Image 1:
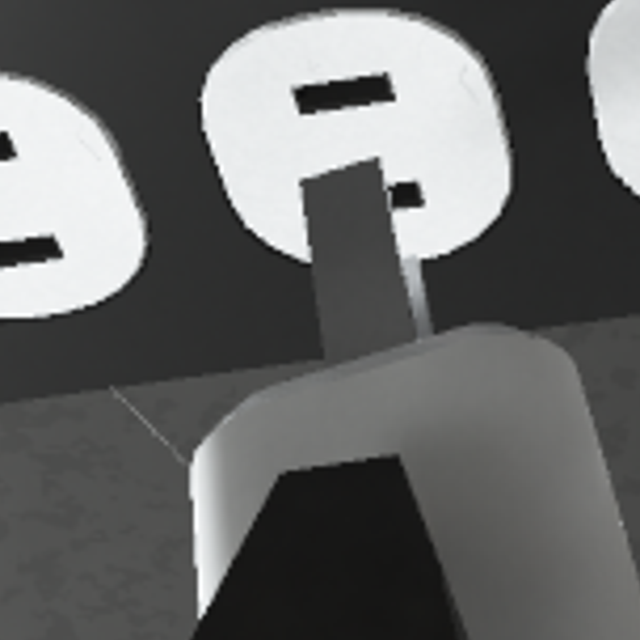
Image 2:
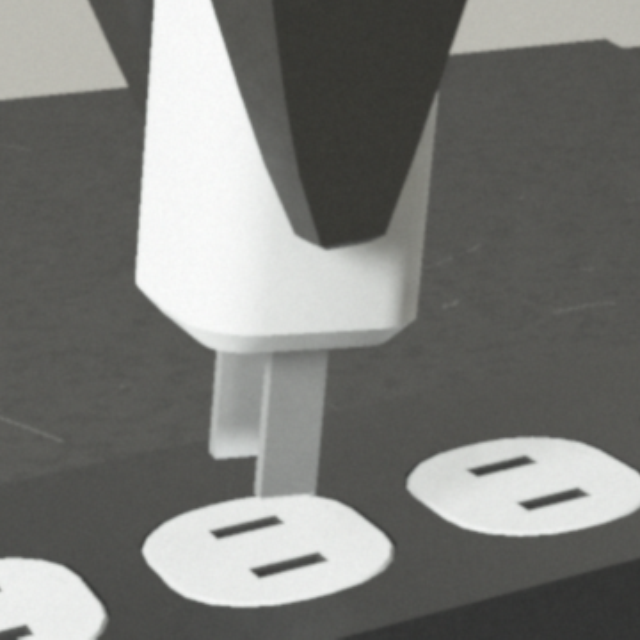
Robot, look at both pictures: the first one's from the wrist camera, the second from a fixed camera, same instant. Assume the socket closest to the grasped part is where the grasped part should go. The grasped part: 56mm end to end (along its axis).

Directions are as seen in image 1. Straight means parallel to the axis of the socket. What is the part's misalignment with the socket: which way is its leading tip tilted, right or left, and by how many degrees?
Left, 9.4 degrees
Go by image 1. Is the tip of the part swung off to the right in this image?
No.
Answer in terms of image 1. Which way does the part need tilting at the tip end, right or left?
Right
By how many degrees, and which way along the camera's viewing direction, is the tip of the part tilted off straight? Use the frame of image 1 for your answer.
1.7° toward the camera
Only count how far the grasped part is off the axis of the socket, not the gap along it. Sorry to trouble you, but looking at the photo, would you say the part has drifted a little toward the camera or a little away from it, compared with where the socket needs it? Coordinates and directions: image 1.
toward
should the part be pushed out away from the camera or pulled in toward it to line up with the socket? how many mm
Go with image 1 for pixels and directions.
pushed out away from the camera, 1 mm
